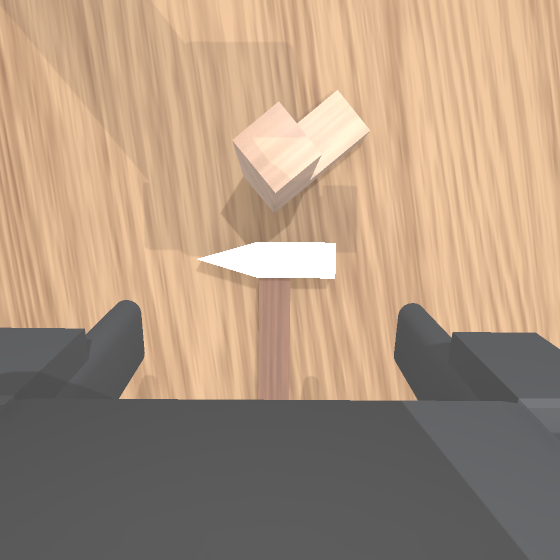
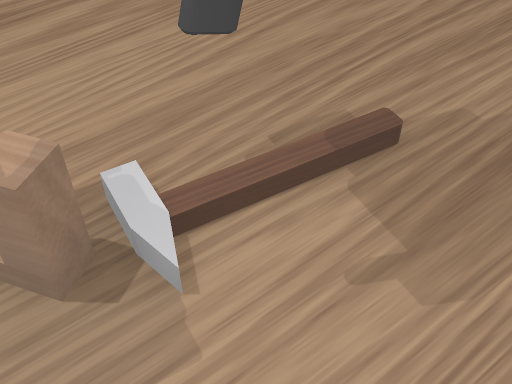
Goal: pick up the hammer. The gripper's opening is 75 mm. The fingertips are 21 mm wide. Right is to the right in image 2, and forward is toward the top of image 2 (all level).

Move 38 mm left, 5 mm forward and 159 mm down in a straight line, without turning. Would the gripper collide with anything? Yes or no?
Yes
